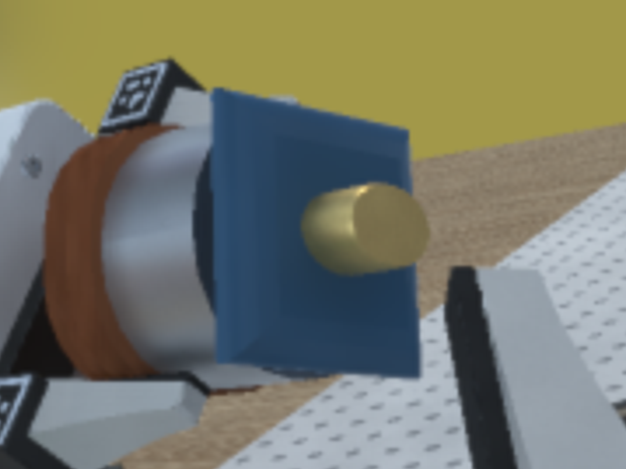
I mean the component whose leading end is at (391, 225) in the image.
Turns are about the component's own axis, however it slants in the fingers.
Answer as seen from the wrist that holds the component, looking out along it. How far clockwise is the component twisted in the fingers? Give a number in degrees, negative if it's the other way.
+28
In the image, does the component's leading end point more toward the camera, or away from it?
toward
